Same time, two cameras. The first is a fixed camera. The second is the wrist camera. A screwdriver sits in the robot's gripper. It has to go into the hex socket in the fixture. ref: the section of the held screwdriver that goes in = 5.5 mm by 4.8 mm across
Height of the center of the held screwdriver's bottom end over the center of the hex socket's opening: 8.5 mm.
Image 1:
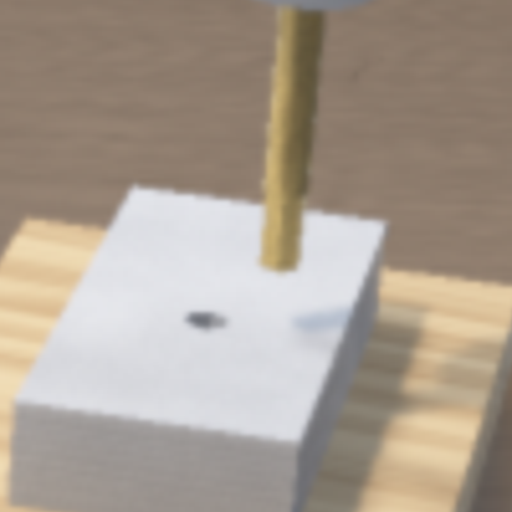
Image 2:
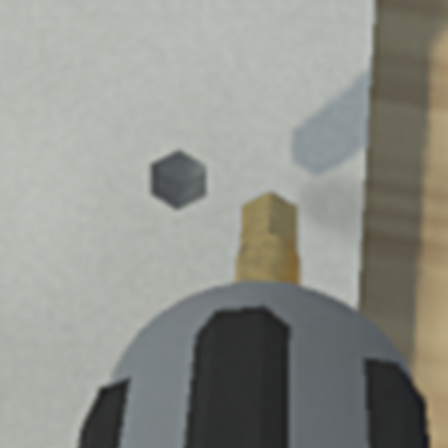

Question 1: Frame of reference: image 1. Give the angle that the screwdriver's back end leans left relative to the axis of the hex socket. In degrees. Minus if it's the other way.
0
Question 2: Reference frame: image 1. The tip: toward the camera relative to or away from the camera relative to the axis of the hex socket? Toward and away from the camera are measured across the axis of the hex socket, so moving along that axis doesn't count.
Toward
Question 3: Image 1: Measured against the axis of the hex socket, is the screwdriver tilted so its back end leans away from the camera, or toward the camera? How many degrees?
0°
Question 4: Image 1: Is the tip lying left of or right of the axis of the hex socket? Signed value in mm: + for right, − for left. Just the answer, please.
8.3
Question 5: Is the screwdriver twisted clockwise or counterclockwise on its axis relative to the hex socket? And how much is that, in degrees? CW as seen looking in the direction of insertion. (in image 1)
1° counterclockwise
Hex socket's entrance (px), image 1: [207, 320]
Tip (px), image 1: [279, 266]
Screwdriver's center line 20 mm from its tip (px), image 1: [293, 113]
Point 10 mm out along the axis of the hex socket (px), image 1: [213, 245]
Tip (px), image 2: [269, 218]
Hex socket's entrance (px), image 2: [178, 180]
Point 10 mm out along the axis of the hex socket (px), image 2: [172, 222]
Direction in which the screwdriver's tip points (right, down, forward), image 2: [0.04, -0.23, 0.97]
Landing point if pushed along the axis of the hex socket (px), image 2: [271, 182]
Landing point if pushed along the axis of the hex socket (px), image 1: [273, 329]
